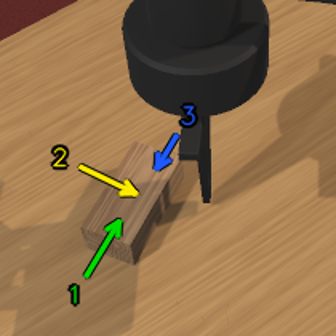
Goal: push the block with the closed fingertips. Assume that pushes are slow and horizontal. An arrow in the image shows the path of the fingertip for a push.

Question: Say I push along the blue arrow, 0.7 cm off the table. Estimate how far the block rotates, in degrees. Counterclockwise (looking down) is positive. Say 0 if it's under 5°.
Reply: 0
